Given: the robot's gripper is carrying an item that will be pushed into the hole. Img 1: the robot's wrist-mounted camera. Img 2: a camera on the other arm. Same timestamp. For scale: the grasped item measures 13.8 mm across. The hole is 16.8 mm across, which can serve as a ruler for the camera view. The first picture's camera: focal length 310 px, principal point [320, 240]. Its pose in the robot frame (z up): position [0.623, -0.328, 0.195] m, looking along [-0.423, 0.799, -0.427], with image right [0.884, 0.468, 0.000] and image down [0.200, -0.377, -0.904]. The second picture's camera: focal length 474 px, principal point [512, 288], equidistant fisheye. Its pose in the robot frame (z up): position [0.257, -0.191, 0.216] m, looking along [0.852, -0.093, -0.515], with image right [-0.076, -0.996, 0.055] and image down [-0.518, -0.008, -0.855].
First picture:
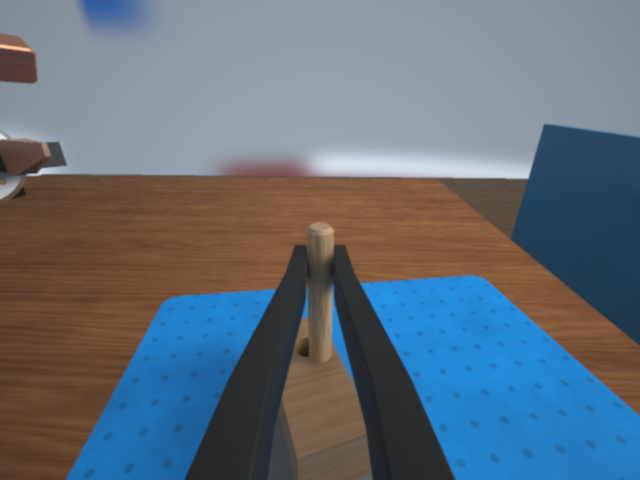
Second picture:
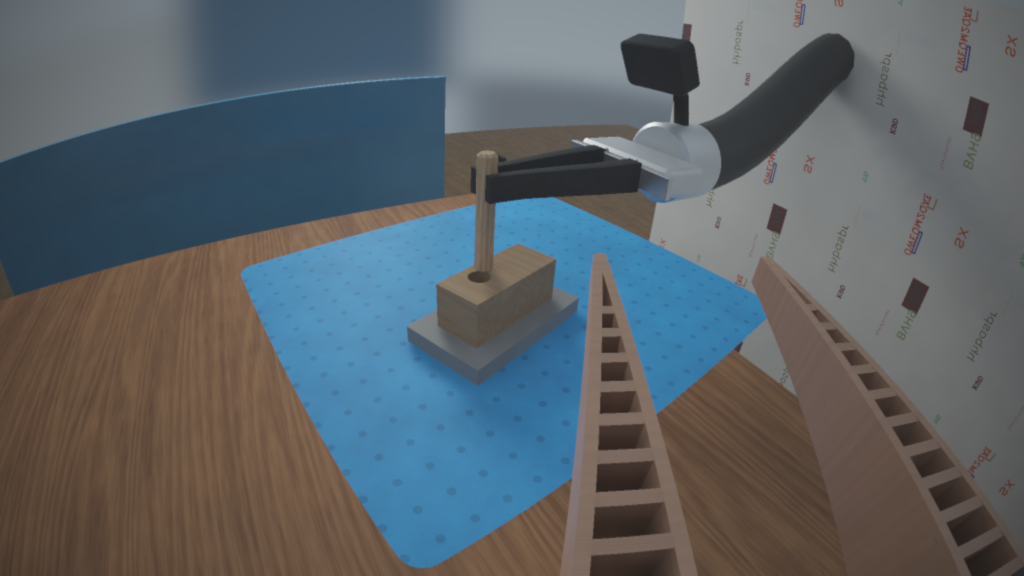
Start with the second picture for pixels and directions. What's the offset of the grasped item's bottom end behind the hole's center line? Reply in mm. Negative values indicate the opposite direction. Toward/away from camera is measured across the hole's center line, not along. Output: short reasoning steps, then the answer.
The second picture: leading end at [483, 269], hole at [479, 276]
The first picture: leading end at [320, 356], hole at [307, 347]
Let g be the gap along the axis, d the offset away from the second picture's camera, and s the offset to the right in the second picture
s ≈ 2.9 mm
In the second picture it looks 5.5 mm out along the axis: 0.87 g + 0.5 d = 5.5
In the first picture it looks 7.5 mm across the axis (right is positive): 0.84 d - 0.54 s = 7.5
Solving: g = 0.1 mm, d = 10.8 mm
So: 10.8
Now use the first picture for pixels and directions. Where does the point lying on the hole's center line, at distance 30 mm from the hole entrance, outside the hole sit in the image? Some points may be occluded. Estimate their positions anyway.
[306, 309]
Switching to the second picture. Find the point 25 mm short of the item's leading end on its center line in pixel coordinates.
[484, 238]
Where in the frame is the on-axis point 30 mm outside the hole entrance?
[480, 238]
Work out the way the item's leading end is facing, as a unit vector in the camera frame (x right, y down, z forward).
[-0.06, 0.85, 0.52]
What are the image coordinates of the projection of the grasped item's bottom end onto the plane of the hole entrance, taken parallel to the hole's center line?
[483, 269]
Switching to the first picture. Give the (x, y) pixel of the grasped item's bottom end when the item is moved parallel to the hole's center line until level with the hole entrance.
[320, 356]
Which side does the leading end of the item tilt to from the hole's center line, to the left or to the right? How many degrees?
0°
